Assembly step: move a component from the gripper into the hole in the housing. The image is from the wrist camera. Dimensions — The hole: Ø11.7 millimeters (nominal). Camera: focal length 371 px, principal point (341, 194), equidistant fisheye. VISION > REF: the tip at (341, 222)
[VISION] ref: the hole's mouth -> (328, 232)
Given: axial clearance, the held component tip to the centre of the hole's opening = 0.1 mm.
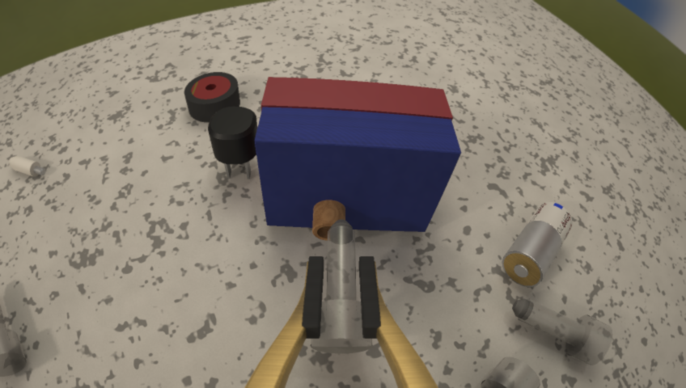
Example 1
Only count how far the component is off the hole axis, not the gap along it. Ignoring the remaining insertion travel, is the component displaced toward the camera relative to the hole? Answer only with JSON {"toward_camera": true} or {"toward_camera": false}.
{"toward_camera": true}

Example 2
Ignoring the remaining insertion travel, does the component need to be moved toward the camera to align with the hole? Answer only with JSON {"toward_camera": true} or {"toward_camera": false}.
{"toward_camera": false}

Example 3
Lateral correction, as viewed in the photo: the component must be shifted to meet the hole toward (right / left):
Left

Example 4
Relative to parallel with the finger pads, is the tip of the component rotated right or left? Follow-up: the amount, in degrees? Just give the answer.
0°
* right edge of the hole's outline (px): (340, 232)
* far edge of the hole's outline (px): (329, 238)
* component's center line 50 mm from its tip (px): (341, 325)
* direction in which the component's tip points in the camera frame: [0.00, -0.79, 0.62]
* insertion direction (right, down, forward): [0.00, -0.79, 0.62]
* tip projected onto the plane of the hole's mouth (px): (341, 222)
